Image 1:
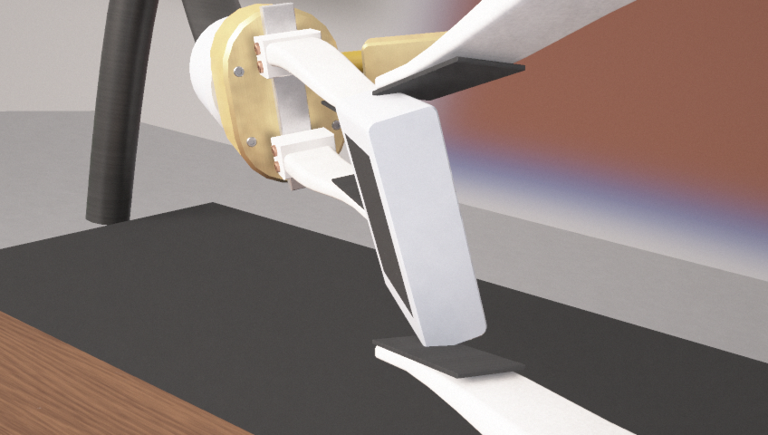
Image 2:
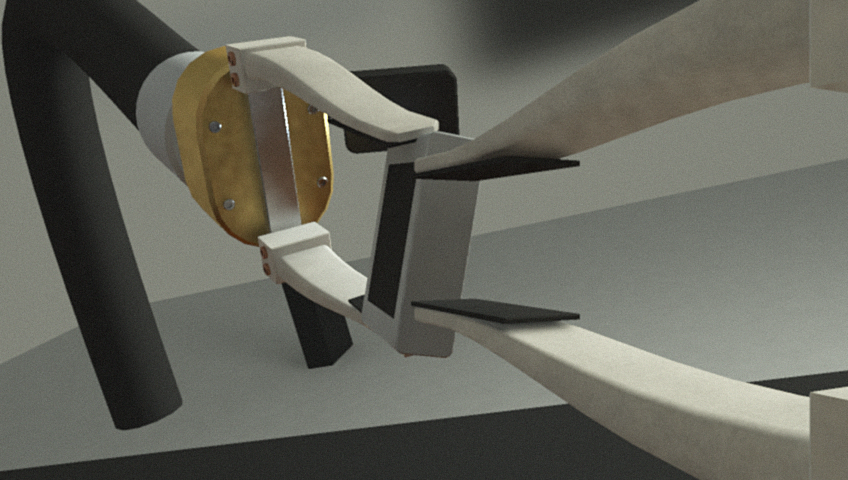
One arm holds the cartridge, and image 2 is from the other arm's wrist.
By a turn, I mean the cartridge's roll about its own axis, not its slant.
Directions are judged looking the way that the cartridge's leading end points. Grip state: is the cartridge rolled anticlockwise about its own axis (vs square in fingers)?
yes

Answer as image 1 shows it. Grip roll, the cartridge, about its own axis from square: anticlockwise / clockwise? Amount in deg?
19 deg anticlockwise

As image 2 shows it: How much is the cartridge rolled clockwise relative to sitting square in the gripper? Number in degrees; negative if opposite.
+19

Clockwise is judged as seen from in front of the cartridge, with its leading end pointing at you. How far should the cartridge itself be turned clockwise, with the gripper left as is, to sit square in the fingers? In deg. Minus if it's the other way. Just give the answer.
-19
